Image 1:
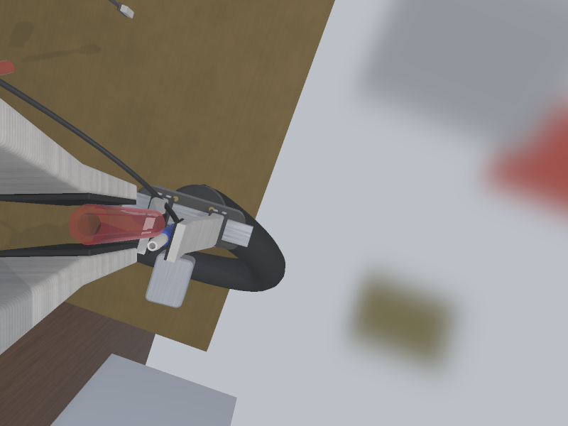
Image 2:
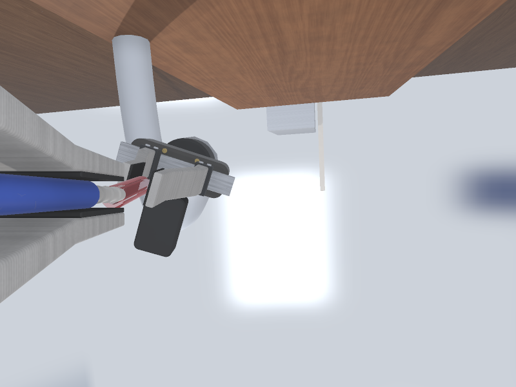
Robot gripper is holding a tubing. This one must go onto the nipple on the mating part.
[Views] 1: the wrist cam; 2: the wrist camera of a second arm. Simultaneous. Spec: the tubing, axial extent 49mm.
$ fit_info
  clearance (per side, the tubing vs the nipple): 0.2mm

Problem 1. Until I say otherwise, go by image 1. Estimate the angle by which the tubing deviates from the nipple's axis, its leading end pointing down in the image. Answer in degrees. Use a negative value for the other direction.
+5.6
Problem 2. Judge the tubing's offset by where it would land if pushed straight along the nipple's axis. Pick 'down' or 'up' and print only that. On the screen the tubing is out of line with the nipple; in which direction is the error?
up
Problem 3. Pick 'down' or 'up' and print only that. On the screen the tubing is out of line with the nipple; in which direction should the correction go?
down
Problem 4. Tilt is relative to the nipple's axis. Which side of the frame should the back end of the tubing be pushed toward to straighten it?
Right
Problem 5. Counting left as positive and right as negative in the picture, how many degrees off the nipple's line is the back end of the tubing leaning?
7.7°
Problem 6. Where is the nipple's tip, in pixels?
x=152, y=246
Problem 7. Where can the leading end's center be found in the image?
x=151, y=223
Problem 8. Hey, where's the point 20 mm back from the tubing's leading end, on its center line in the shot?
x=131, y=223
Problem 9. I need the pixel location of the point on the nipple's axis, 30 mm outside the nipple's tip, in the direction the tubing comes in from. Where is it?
x=136, y=257
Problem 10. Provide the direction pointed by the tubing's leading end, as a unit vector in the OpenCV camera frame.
[0.00, 0.02, 1.00]
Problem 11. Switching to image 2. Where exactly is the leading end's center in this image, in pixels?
x=112, y=197
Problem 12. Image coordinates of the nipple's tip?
x=119, y=194
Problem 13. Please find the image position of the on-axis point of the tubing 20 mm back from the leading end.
x=126, y=191
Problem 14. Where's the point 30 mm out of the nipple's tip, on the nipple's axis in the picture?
x=144, y=194
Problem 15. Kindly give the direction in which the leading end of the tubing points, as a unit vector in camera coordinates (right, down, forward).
[0.05, 0.16, -0.99]
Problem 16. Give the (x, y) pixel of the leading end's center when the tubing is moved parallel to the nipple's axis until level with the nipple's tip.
x=81, y=198
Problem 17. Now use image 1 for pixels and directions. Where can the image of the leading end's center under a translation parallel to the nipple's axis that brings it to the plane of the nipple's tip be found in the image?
x=164, y=217
